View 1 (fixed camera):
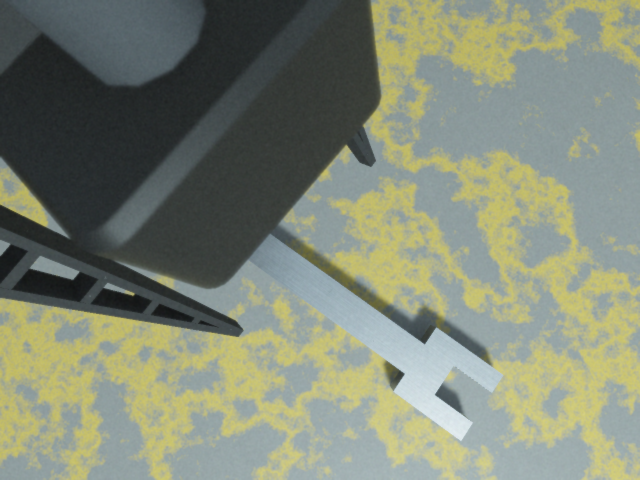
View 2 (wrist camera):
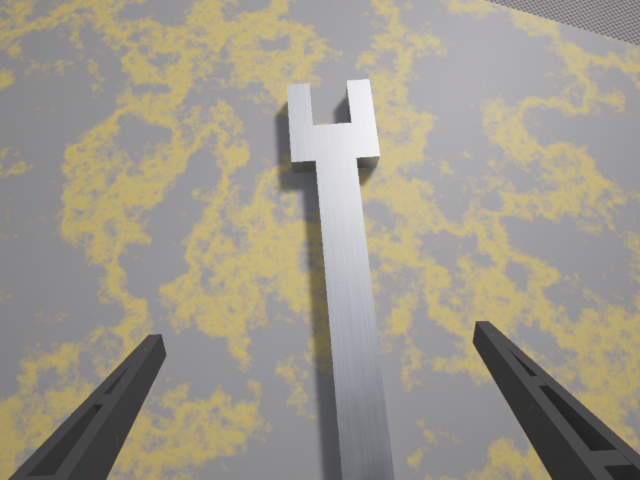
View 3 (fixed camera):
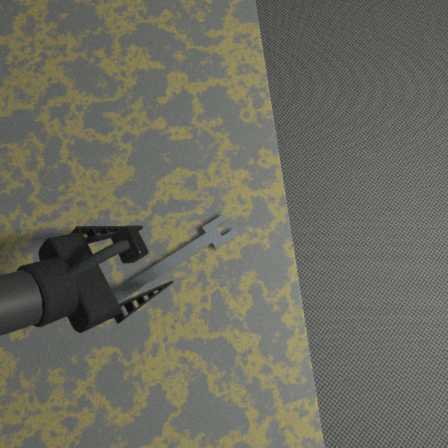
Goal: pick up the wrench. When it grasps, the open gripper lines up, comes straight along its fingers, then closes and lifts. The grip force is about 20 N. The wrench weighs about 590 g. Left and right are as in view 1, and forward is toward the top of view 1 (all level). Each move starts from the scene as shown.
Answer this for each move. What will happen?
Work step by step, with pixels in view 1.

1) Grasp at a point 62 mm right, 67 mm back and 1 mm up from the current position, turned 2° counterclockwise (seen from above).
Open fingertips: (372, 474) and (491, 295)
Their height above the table: 62 mm
Way in: clear.
Between the pads: nothing. They close 61 mm short of it.
Answer: The fingers miss it, and close on air.

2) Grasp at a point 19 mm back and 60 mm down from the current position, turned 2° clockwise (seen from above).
Open fingertips: (257, 342) and (357, 222)
Their height above the table: 1 mm
Way in: a finger hits the table at (252, 337).
Answer: A finger hits the table on the way in.

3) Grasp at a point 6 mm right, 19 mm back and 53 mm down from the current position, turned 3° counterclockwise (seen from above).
Open fingertips: (271, 348) and (362, 216)
Their height above the table: 8 mm
Way in: clear.
The fingers overlap it by 10 mm from their tips.
Width at the pads: 21 mm
Once gripped, the pads press on it head-on.
Weight: about 590 g
Center of mass: (325, 294)
The pads can hold that.
Answer: It's held firmly, and lifts cleanly.

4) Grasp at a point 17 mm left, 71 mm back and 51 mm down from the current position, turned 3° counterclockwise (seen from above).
Open fingertips: (230, 437) and (325, 297)
Their height above the table: 9 mm
Way in: a finger hits the wrench at (315, 290).
Answer: A finger hits the wrench on the way in.

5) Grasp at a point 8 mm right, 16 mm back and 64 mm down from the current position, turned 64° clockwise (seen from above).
Open fingertips: (245, 260) and (395, 291)
Their height above the table: -3 mm
Way in: a finger hits the wrench at (247, 230).
Answer: A finger hits the wrench on the way in.
